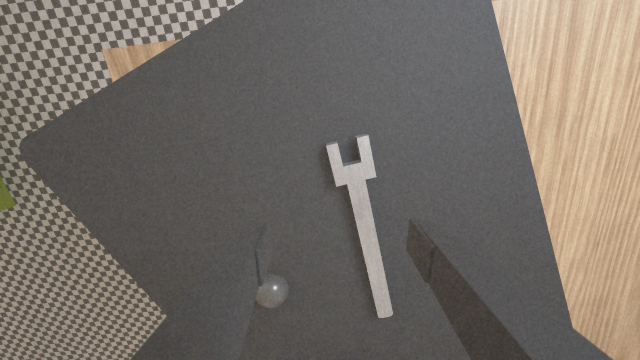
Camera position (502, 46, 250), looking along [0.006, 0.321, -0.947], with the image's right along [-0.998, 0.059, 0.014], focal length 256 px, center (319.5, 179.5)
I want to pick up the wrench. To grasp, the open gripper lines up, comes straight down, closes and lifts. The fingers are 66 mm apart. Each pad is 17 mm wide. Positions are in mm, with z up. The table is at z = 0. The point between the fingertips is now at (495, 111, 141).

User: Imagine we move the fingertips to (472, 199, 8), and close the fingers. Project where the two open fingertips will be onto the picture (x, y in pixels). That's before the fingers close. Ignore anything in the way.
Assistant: (322, 241) and (383, 239)

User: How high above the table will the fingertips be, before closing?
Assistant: 8 mm

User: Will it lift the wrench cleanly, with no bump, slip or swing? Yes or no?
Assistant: Yes
